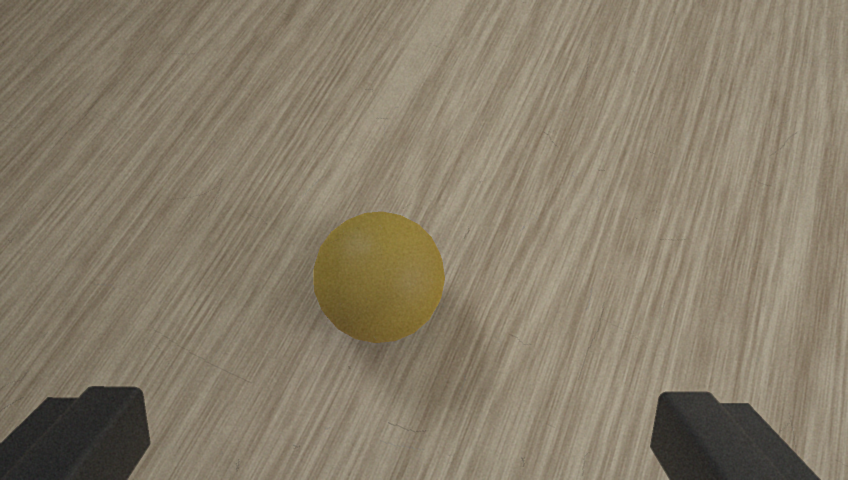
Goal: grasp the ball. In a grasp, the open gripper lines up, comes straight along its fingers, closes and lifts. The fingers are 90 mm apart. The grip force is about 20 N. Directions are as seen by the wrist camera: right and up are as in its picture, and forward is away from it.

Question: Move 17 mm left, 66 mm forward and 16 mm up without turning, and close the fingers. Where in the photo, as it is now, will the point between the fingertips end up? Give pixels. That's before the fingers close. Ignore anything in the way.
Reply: (354, 293)

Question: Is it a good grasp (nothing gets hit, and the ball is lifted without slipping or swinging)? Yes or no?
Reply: Yes
